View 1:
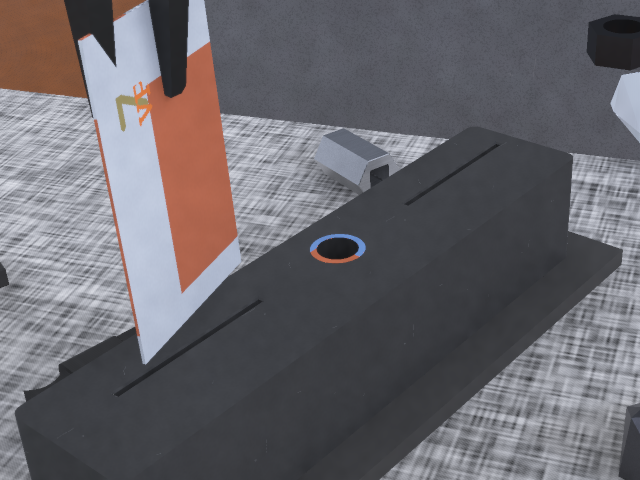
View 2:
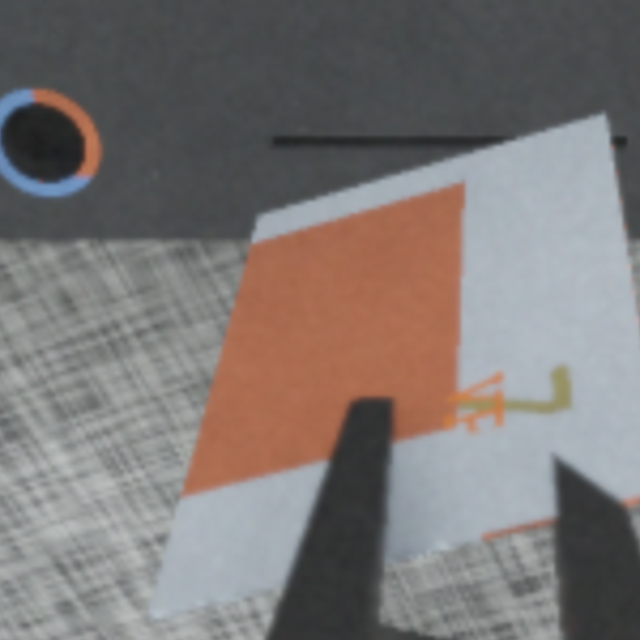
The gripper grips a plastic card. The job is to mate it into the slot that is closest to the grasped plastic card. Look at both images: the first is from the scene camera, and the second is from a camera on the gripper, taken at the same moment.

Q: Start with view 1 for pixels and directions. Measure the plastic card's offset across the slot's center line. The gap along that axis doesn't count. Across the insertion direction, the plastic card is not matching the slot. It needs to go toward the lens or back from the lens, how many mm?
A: Toward the lens, 1.5 mm.
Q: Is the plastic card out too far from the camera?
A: Yes
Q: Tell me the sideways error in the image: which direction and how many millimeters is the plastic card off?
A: Right, 2.2 mm
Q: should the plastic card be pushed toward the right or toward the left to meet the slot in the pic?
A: toward the left
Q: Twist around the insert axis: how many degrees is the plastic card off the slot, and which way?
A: 18°, counterclockwise
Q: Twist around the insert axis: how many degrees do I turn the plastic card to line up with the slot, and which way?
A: 18°, clockwise
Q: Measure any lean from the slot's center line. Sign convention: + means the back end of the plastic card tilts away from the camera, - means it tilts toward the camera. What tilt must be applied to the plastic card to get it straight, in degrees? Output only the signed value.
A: -3
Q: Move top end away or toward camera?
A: toward
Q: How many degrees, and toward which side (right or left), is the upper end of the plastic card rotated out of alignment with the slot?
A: 2° to the left
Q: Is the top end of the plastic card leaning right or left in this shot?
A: Left.
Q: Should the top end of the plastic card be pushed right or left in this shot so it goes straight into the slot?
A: Right.
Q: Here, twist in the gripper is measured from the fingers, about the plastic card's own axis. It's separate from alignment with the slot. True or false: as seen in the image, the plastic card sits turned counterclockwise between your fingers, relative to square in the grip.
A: True
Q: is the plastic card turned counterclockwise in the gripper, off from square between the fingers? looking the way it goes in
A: yes
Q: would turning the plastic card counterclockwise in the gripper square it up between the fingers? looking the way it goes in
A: no
